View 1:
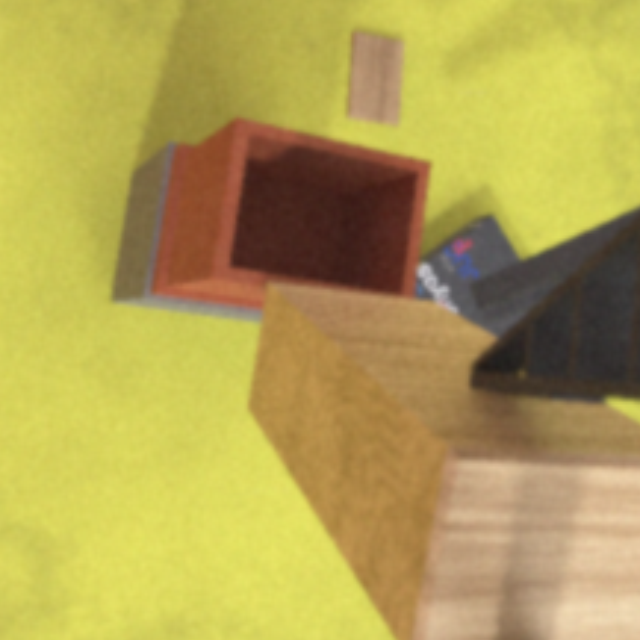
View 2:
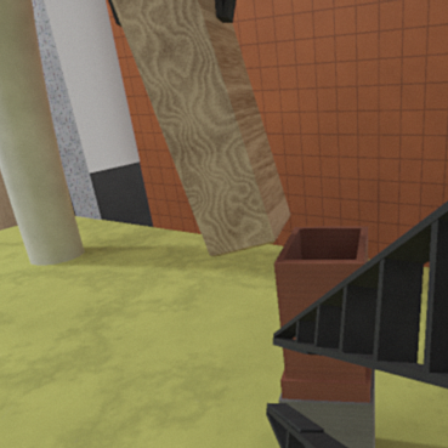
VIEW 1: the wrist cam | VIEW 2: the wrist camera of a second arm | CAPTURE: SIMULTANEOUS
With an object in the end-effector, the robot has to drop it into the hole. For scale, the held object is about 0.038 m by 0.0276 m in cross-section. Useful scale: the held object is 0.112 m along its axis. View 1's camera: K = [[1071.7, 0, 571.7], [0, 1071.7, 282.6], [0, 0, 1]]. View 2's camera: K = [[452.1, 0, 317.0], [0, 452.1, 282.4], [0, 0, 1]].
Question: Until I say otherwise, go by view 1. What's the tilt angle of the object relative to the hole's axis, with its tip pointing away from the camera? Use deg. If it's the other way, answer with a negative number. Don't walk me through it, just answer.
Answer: 4
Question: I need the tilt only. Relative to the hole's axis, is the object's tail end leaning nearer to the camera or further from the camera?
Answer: Nearer
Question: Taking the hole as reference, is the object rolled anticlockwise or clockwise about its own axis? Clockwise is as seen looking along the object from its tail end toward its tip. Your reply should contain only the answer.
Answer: Anticlockwise
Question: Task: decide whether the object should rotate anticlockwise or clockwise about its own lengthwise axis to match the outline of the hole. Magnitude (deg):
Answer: Clockwise, 2°
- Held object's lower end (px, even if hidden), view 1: (342, 352)
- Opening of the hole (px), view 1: (328, 217)
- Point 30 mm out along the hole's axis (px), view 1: (373, 204)
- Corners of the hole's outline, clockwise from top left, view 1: (249, 133), (419, 171), (402, 295), (228, 267)
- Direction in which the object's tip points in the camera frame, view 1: [-0.45, -0.18, 0.88]
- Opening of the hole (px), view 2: (325, 242)
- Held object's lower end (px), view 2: (254, 236)
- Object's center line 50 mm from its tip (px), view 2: (213, 117)
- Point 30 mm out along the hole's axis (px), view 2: (321, 173)
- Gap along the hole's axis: 5.1 mm
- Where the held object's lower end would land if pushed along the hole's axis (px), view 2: (255, 247)
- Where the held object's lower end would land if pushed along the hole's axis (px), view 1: (335, 351)
